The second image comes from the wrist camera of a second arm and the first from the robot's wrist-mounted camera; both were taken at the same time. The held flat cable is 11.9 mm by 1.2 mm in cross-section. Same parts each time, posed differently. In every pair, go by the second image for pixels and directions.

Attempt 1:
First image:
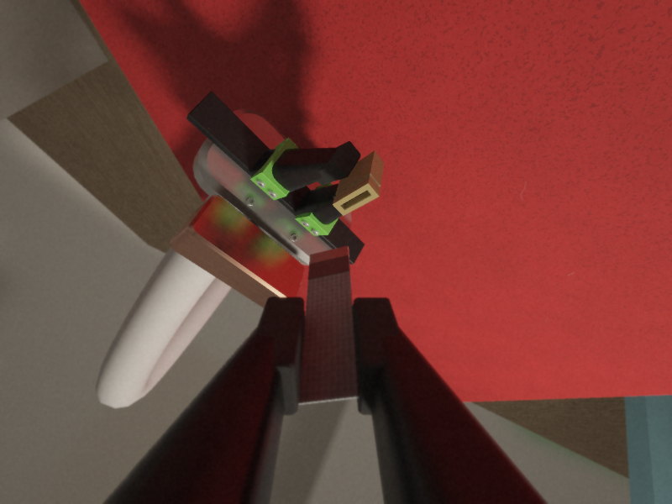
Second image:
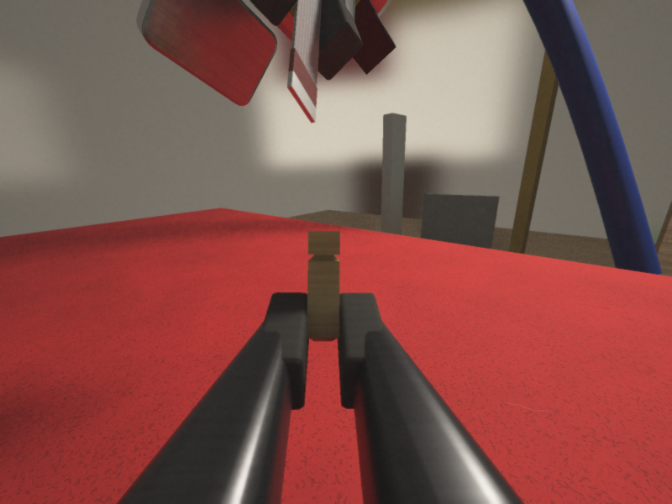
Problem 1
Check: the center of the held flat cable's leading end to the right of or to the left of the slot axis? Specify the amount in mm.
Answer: Left, 5.4 mm
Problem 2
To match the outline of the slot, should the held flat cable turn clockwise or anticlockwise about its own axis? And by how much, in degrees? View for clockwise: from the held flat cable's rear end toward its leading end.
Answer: Anticlockwise, 24°
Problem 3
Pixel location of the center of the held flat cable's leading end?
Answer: (302, 106)
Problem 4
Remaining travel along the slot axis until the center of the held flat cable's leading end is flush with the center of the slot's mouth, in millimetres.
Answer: 30.0 mm

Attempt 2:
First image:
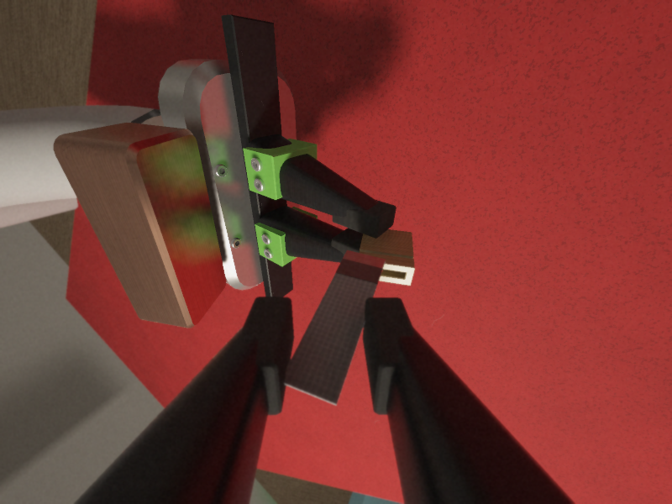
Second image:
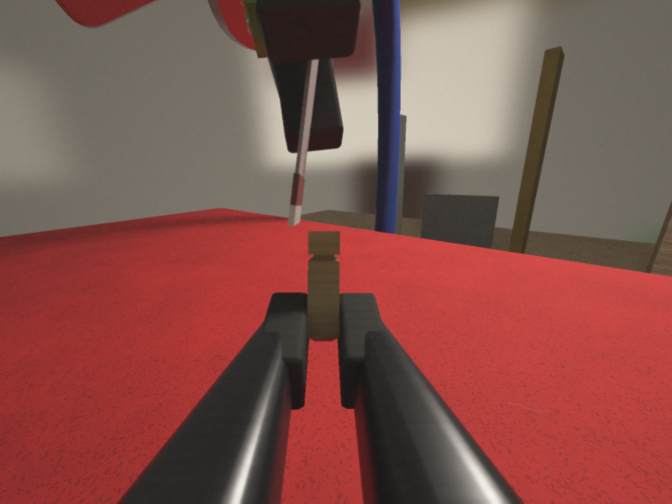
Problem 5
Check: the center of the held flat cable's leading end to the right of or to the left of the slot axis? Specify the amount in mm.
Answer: Left, 6.8 mm
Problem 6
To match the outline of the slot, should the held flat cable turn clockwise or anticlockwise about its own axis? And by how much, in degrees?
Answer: 0°
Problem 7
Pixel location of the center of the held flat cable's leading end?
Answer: (294, 223)
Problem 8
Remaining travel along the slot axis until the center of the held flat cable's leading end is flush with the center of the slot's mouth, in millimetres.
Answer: 1.7 mm

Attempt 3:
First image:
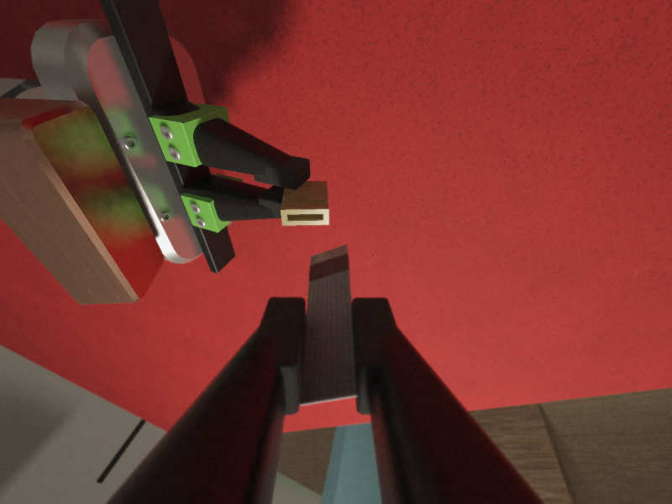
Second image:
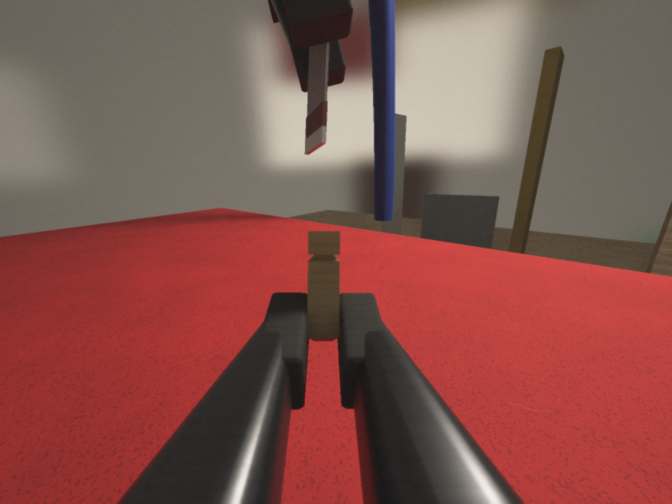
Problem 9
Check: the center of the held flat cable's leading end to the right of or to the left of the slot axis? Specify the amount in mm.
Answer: Left, 2.6 mm
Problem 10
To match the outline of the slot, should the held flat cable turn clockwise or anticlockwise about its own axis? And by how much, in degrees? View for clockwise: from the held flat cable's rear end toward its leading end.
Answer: Clockwise, 25°
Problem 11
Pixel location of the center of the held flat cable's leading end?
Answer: (314, 149)
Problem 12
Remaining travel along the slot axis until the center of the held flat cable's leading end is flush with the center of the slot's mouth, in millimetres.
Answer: 22.9 mm

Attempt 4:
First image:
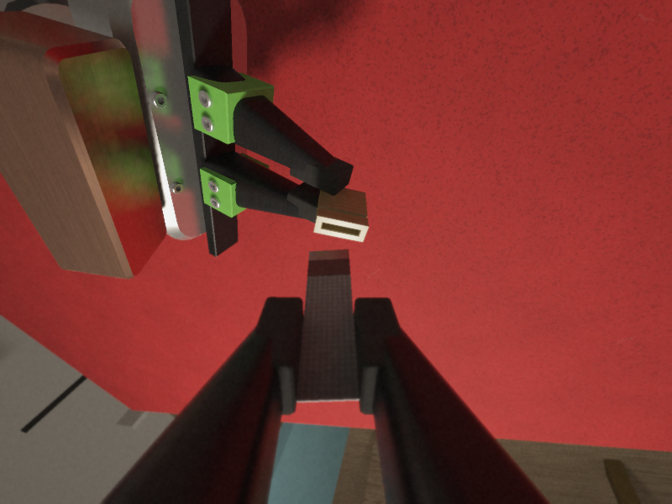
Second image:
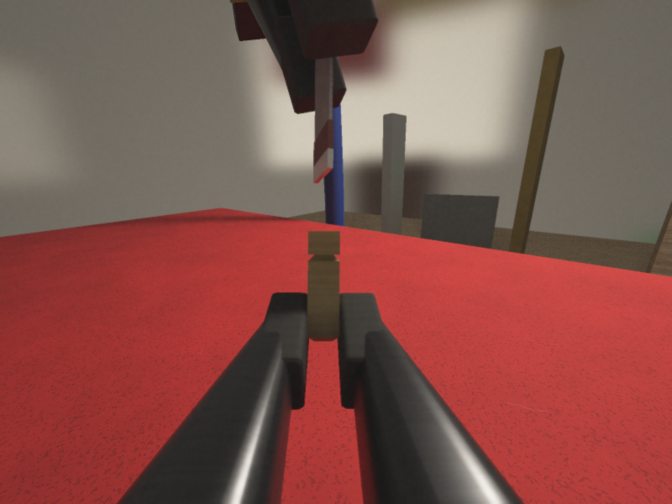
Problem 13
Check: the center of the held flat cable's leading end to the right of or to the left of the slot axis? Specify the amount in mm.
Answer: Left, 0.5 mm
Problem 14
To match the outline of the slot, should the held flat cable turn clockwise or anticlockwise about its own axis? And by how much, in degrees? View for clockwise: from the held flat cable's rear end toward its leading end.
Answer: Clockwise, 17°
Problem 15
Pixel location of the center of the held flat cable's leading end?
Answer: (322, 176)
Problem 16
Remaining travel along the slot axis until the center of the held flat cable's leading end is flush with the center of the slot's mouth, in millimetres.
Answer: 12.7 mm

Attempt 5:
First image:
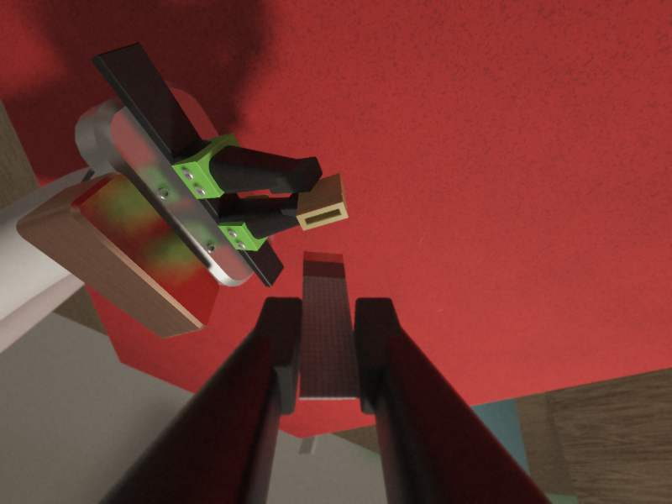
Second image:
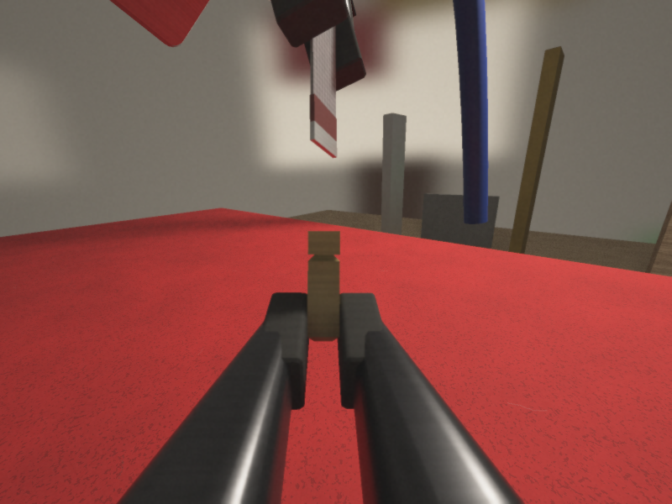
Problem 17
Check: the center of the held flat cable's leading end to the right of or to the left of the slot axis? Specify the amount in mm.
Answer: 0.0 mm
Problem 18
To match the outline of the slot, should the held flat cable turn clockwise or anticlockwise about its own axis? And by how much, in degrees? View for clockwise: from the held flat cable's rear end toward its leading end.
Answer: Anticlockwise, 27°
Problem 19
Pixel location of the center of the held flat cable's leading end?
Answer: (324, 149)
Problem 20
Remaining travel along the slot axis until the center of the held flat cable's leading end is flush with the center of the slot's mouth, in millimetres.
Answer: 20.1 mm

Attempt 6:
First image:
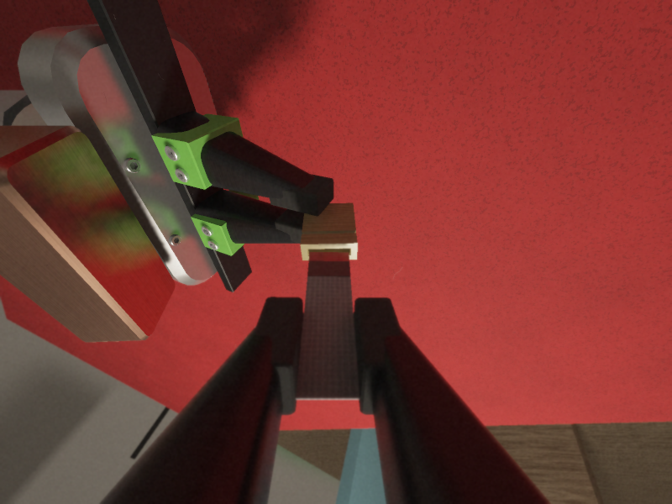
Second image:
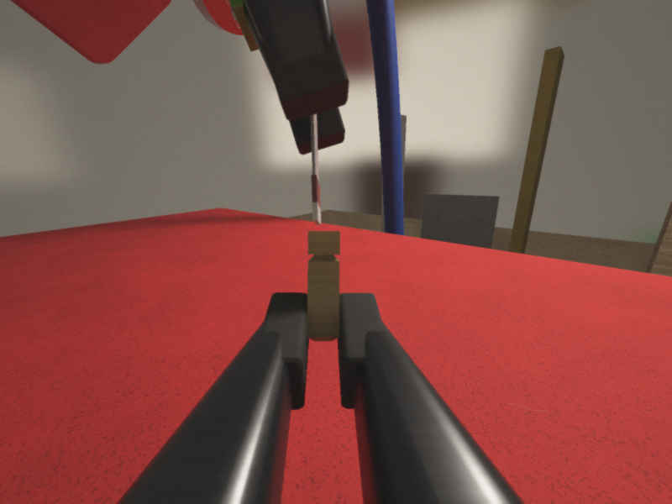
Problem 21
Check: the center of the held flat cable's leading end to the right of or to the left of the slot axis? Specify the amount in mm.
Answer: Left, 1.7 mm
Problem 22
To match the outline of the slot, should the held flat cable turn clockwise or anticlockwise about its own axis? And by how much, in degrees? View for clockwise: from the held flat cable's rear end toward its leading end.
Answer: Anticlockwise, 2°
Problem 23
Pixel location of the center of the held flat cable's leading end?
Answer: (317, 223)
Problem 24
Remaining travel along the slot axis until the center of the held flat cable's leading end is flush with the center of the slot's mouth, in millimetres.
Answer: 2.5 mm
